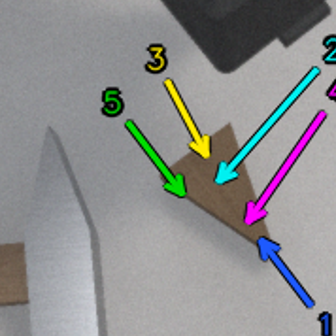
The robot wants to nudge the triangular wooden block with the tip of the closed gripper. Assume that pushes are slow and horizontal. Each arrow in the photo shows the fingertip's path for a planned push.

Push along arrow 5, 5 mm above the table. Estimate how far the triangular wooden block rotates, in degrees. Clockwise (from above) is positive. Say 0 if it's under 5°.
-31
